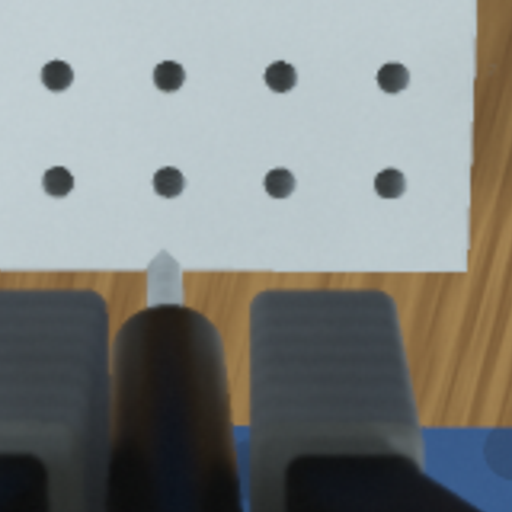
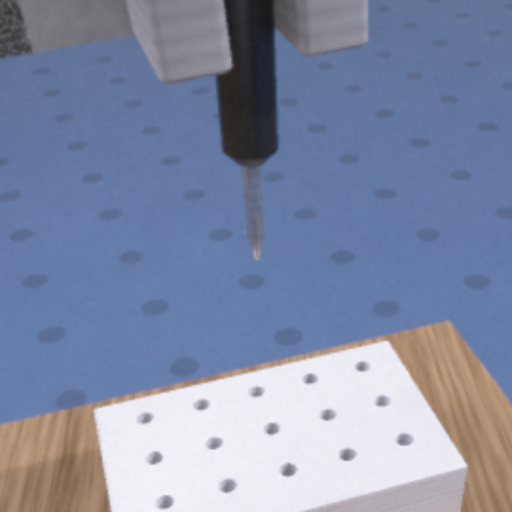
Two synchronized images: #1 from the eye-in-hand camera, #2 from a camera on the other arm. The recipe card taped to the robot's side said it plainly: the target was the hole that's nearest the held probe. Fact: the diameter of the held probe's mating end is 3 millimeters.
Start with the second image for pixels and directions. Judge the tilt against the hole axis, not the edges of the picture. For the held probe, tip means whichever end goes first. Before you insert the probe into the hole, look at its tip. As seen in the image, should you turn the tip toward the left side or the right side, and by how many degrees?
The right side, 2 degrees

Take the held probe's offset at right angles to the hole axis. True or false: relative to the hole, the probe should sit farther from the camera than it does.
True

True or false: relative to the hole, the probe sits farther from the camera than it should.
False

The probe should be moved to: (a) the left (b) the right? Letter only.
a
